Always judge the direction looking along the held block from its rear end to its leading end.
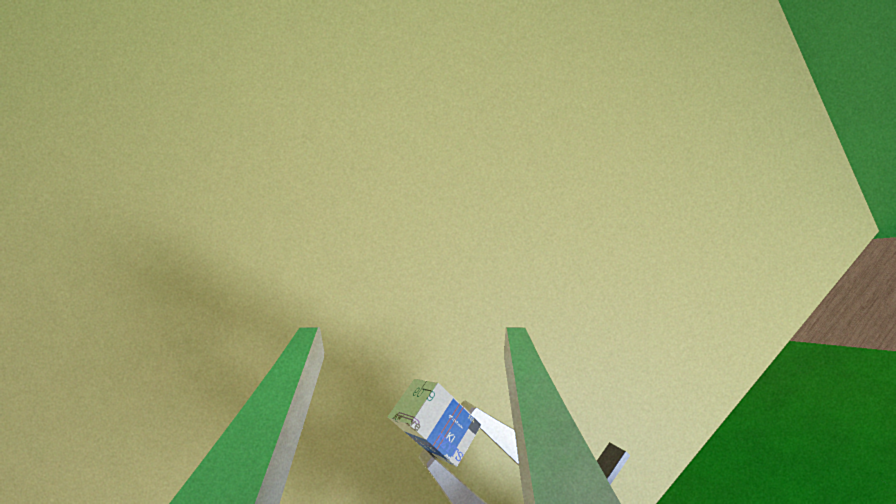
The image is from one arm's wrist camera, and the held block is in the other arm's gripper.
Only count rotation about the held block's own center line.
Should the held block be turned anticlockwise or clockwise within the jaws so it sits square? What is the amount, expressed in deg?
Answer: anticlockwise, 13°
